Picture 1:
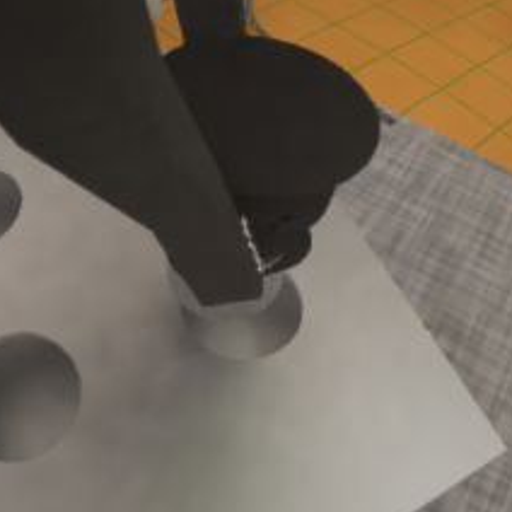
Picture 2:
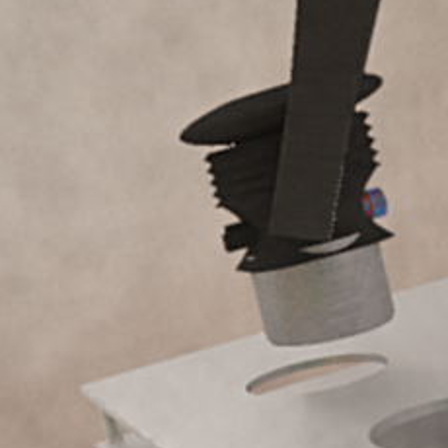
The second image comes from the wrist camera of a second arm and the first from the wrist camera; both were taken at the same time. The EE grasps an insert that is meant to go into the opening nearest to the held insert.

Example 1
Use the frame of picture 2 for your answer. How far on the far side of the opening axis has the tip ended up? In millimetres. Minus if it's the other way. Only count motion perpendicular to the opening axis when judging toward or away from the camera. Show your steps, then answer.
Picture 2: tip at (330, 329), opening at (315, 373)
Picture 1: tip at (224, 272), opening at (242, 303)
Let g be the gap along the axis, d the offset away from picture 2's camera, and s the offset to the right in picture 2
s ≈ 5.9 mm
In picture 2 it looks 9.6 mm out along the axis: 0.97 g + 0.23 d = 9.6
In picture 1 it looks 6.6 mm out along the axis: 0.55 g - 0.81 d - 0.21 s = 6.6
Solving: g = 10.5 mm, d = -2.5 mm
Answer: -2.5
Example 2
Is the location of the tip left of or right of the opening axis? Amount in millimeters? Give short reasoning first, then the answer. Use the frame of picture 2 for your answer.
Tip at (330, 329), opening at (315, 373)
Gap along the axis ≈ 10.5 mm
Pushed straight in, it lands at (340, 371)
Its miss has a component of 25.4 px right
Scale that way ≈ 4.34 px/mm
Offset = 25.4 / 4.34 = 5.9 mm
Answer: 5.9 mm right
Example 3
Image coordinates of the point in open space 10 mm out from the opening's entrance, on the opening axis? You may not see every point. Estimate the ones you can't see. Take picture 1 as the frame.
(246, 282)
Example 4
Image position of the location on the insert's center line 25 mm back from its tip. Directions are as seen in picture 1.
(236, 206)
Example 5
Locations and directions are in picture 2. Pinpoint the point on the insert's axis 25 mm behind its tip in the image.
(306, 228)
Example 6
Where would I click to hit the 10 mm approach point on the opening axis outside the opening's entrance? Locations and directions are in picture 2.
(305, 334)
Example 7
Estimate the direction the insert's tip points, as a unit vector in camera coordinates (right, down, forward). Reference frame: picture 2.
[0.27, 0.96, 0.11]
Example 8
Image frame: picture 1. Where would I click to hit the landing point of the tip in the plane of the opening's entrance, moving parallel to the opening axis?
(220, 295)
